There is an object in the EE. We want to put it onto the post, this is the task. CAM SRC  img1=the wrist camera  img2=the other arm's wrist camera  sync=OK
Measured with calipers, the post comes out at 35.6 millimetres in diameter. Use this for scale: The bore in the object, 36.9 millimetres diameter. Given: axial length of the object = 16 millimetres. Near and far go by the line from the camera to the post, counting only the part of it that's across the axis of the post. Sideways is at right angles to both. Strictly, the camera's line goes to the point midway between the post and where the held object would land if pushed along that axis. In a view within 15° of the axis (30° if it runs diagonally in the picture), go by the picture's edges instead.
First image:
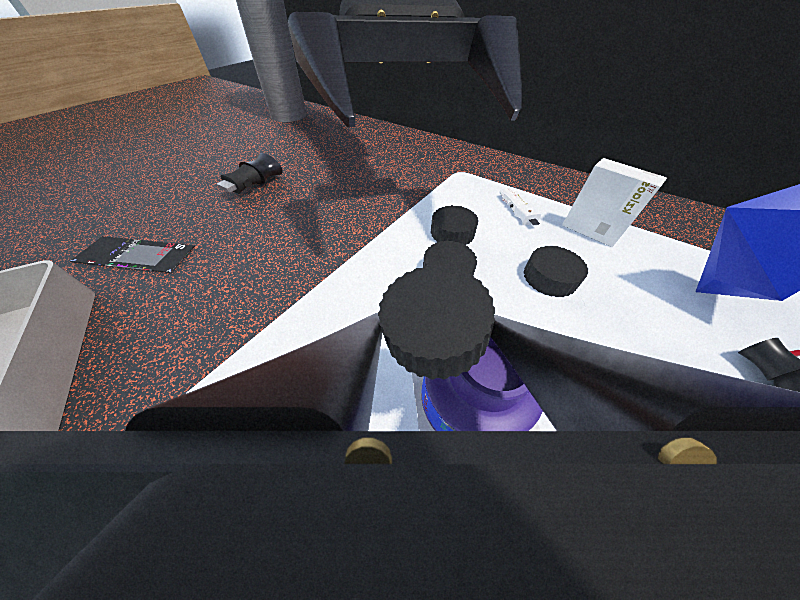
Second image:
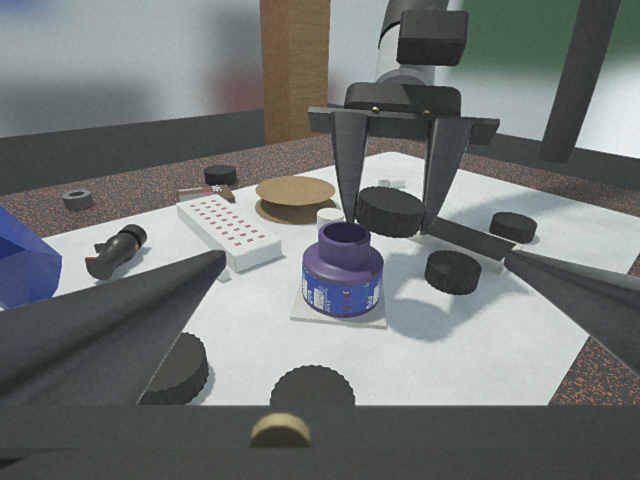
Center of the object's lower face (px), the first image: (435, 330)
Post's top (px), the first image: (495, 357)
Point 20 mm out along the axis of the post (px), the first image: (510, 332)
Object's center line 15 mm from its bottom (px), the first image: (434, 307)
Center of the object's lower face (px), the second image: (386, 222)
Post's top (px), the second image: (344, 232)
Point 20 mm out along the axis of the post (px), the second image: (346, 204)
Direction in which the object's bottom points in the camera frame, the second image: [-0.16, 0.87, 0.48]
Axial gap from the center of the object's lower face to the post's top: 13.4 mm
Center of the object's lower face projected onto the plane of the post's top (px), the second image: (383, 240)
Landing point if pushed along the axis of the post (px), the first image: (432, 346)

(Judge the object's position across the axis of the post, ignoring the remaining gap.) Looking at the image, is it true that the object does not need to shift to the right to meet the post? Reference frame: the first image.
No

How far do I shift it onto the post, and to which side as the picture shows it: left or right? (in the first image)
25.7 mm to the right

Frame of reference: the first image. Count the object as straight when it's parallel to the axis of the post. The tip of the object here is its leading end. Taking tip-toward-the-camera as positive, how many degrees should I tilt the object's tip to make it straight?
3.7 degrees

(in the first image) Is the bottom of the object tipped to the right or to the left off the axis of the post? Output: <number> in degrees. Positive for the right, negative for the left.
6.3

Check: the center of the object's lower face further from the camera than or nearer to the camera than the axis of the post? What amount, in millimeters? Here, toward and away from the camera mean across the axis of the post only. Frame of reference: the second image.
Nearer, 6.5 mm

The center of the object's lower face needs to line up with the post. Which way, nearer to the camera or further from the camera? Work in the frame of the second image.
Further
